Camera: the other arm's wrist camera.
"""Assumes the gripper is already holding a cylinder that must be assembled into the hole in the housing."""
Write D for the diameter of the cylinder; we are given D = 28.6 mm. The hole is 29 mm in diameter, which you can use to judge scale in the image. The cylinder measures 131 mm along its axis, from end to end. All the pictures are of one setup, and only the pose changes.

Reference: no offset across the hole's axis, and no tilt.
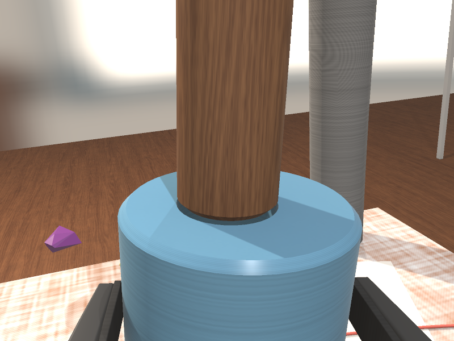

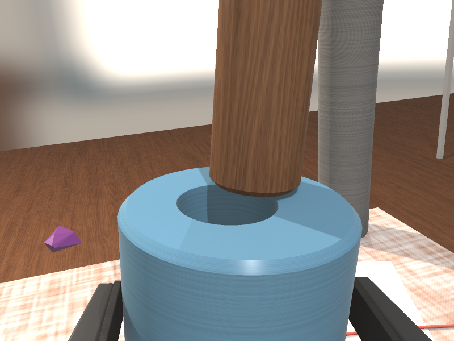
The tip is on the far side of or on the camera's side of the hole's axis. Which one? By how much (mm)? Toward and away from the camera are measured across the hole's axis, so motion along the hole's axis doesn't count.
Far side, 14.0 mm
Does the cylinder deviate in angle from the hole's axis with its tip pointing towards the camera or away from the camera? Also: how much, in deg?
Towards, 3 deg
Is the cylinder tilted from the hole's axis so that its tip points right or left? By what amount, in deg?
Left, 2 deg
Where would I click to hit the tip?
(254, 183)
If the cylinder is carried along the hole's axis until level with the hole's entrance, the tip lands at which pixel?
(253, 186)
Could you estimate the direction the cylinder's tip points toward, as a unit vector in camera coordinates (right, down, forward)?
[-0.07, 0.96, 0.28]

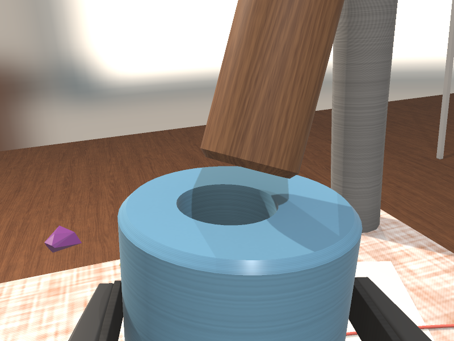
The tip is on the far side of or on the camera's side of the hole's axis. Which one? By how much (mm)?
Far side, 2.6 mm
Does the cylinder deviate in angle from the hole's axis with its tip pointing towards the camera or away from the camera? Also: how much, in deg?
Towards, 17 deg
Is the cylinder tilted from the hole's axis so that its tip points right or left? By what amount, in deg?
Left, 12 deg
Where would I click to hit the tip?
(247, 167)
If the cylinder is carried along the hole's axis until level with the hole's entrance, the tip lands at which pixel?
(245, 199)
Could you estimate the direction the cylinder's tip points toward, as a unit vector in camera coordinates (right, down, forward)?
[-0.25, 0.97, 0.04]

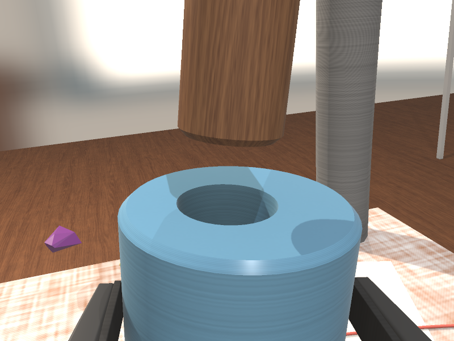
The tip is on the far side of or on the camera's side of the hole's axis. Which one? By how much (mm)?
Far side, 0.2 mm
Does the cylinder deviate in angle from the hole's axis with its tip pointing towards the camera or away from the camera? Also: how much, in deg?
Towards, 4 deg
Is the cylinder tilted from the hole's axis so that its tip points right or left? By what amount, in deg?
Left, 3 deg
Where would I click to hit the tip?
(230, 136)
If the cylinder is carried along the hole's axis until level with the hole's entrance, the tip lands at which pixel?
(227, 202)
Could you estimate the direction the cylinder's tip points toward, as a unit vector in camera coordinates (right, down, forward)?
[-0.09, 0.96, 0.26]

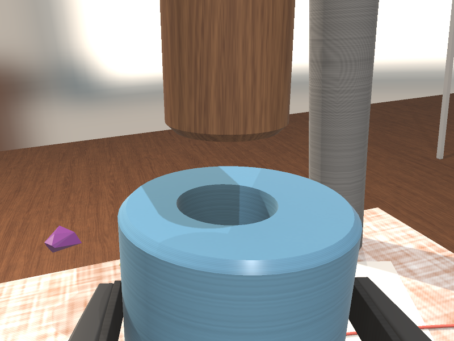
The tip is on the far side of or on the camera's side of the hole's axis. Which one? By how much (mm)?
Camera's side, 14.6 mm
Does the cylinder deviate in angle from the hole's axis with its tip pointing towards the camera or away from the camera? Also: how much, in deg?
Towards, 1 deg
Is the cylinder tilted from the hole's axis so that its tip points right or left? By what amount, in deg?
Right, 2 deg
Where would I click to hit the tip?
(226, 128)
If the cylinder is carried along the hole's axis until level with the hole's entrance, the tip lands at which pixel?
(223, 225)
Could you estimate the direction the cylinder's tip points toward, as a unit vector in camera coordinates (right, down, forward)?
[-0.01, 0.95, 0.32]

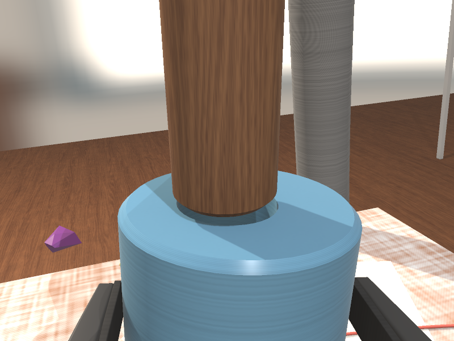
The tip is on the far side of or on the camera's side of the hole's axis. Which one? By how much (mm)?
Camera's side, 2.5 mm
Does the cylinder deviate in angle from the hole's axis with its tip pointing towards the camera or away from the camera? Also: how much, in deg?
Away, 5 deg
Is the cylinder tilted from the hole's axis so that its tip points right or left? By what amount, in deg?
Right, 2 deg
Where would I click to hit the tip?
(224, 194)
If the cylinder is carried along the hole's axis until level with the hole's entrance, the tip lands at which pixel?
(224, 206)
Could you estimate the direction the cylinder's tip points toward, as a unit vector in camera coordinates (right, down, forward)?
[0.01, 0.91, 0.41]

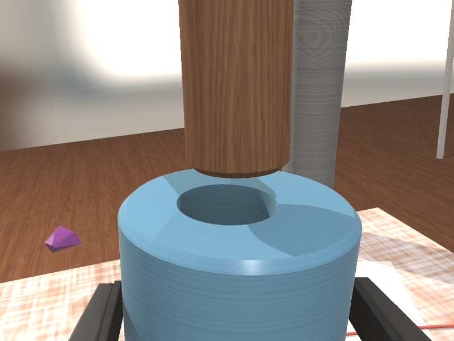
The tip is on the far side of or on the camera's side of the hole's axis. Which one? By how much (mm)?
Far side, 0.5 mm
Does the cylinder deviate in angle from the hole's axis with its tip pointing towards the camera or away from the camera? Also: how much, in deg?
Towards, 2 deg
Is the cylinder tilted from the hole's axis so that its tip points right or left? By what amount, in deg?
Right, 3 deg
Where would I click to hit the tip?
(237, 164)
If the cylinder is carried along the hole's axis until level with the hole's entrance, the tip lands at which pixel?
(236, 202)
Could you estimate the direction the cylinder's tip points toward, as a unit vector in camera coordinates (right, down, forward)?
[0.02, 0.96, 0.29]

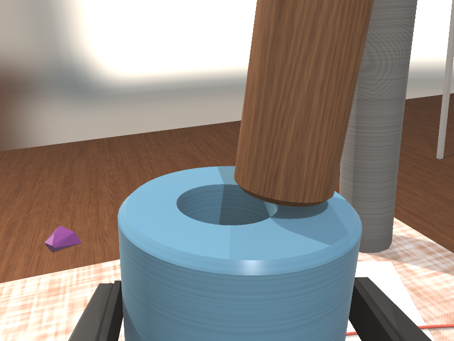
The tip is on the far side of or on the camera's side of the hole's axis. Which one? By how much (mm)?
Far side, 3.1 mm
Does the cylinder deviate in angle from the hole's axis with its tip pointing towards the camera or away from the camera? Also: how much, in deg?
Towards, 2 deg
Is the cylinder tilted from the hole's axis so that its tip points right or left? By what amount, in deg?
Left, 5 deg
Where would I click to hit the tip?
(282, 189)
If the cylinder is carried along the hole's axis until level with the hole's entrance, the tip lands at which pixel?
(281, 201)
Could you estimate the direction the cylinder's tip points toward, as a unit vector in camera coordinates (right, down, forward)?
[-0.12, 0.95, 0.30]
